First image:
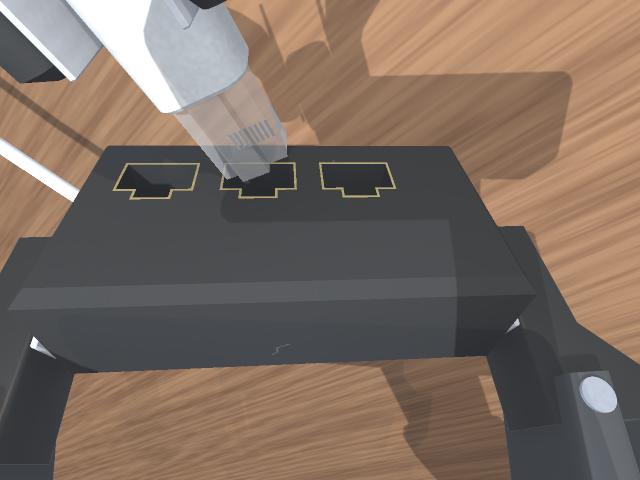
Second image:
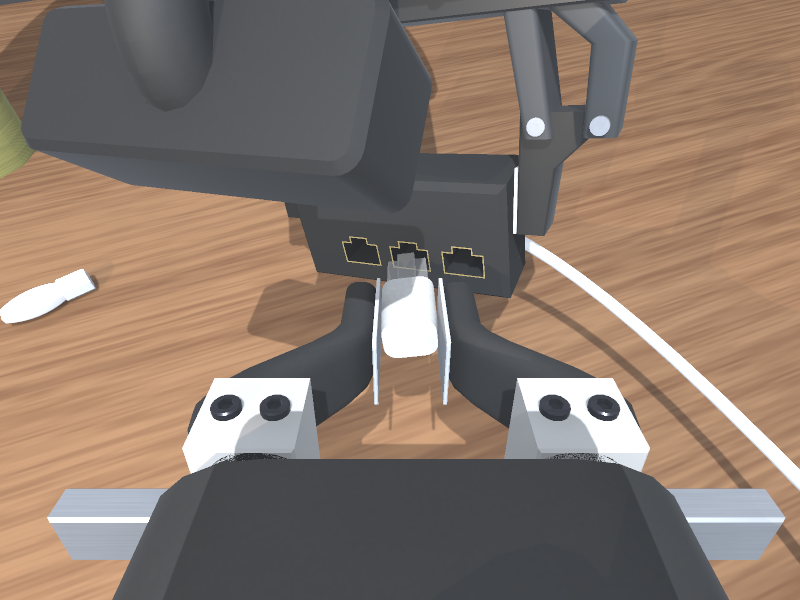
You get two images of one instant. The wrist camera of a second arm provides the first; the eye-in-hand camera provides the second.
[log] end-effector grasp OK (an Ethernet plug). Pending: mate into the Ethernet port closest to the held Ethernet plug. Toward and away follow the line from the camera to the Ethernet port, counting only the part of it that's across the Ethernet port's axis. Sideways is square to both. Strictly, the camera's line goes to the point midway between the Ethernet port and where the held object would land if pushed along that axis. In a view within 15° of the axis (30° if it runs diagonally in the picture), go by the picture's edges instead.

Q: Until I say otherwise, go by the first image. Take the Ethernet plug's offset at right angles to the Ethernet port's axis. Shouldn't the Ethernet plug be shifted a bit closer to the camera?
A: Yes

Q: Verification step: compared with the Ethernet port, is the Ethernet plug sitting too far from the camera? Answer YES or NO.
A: YES

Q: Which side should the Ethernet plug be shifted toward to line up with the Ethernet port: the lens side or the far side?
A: the lens side

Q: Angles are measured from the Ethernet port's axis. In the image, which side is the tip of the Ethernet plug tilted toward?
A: Right

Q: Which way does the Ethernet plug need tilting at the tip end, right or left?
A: Left

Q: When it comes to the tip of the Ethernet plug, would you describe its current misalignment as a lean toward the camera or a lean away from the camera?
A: Away
